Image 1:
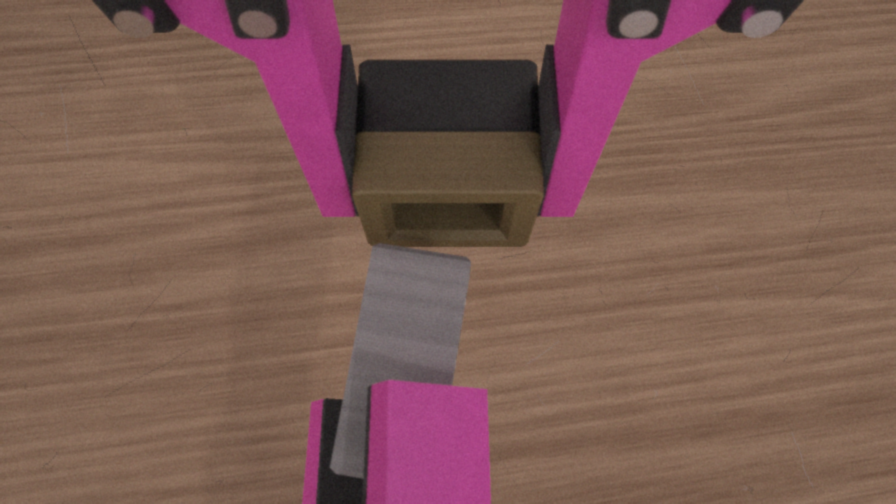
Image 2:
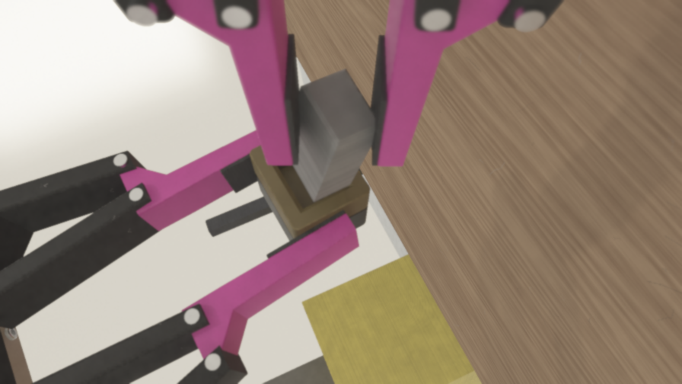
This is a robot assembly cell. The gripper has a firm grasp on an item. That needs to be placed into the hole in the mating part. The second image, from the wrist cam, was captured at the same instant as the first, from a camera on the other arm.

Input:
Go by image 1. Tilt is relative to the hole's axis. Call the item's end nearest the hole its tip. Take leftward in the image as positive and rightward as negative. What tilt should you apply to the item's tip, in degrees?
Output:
9°
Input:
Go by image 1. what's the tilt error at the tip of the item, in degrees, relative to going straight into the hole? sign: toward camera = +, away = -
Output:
+7°
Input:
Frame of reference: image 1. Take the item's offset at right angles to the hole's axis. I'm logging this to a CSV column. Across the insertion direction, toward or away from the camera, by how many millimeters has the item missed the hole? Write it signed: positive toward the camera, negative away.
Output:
-1
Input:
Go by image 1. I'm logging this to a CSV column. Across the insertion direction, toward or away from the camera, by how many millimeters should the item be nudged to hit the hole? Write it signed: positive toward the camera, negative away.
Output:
1
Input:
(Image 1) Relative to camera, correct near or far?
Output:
Near
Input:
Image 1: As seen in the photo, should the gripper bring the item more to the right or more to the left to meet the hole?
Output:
It should bring it more to the right.
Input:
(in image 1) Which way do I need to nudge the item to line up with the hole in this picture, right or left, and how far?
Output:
Right, 4 mm
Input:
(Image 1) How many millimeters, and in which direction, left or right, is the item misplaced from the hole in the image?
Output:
4 mm, left
